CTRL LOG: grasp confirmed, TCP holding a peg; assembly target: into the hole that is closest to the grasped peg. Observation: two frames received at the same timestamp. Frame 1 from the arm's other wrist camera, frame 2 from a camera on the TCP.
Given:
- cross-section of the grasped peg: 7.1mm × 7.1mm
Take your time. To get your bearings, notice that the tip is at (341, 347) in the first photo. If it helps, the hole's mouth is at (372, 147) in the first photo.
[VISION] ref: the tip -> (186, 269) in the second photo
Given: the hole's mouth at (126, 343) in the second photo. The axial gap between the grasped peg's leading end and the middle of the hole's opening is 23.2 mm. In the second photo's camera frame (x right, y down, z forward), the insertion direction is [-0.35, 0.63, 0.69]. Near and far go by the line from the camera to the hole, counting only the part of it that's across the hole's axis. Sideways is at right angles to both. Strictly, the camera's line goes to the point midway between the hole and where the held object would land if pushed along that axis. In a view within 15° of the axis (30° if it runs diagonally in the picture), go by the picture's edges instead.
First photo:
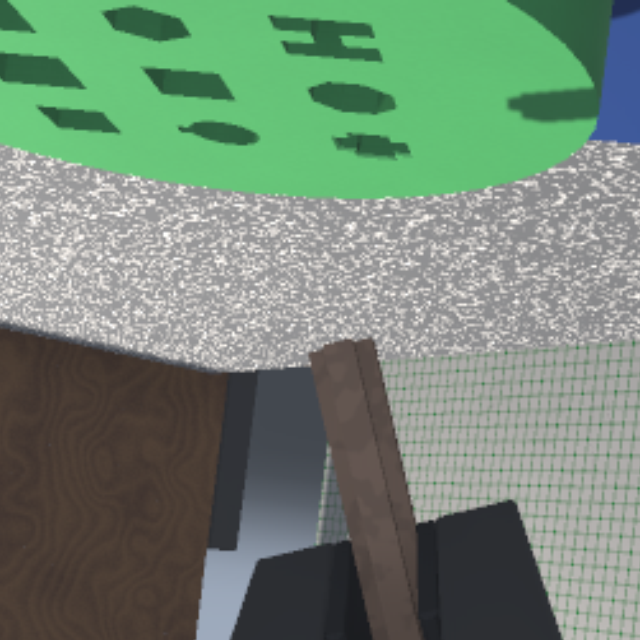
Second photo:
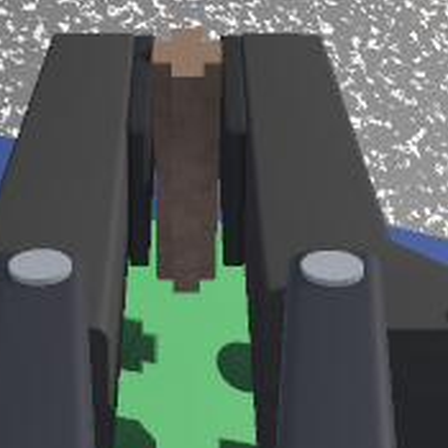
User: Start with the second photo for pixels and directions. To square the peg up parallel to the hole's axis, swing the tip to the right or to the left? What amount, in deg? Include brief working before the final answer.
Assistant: Tip at (186, 269)
30 mm back along its center line: (187, 101)
If it were straight, that would be at (282, 111)
The difference has a component of 86.5 px to the left
At about 9.33 px/mm, that's 86.5 / 9.33 = 9.3 mm
Its back end leans asin(9.3 / 30) = 18° that way, so its tip points to the right
So: 18 degrees left
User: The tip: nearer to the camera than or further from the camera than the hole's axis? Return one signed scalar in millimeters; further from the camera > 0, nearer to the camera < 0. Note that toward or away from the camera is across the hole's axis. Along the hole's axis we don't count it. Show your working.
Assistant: The second photo: tip at (186, 269), hole at (126, 343)
The first photo: tip at (341, 347), hole at (372, 147)
Let g be the gap along the axis, d the offset away from the second photo's camera, and s the offset to the right in the second photo
s ≈ 1.7 mm
In the second photo it looks 11.2 mm out along the axis: 0.62 g + 0.79 d - 0.01 s = 11.2
In the first photo it looks 21.1 mm out along the axis: 0.96 g + 0.27 d - 0.07 s = 21.1
Solving: g = 23.2 mm, d = -4.0 mm
So: -4.0
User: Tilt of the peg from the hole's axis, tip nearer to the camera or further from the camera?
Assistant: further
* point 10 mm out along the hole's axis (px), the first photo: (361, 236)
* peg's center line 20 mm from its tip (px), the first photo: (382, 527)
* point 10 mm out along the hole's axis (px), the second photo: (151, 301)
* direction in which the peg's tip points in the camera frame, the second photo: [-0.01, 0.67, 0.74]
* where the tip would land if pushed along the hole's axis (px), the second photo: (125, 369)
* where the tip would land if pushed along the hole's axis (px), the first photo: (368, 135)
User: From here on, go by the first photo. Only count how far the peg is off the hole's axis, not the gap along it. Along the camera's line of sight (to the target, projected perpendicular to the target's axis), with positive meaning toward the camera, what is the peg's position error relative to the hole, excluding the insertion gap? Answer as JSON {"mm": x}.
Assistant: {"mm": 4.1}
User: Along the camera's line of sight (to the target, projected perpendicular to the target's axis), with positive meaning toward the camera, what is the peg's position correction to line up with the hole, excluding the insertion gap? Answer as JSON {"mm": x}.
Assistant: {"mm": -4.1}
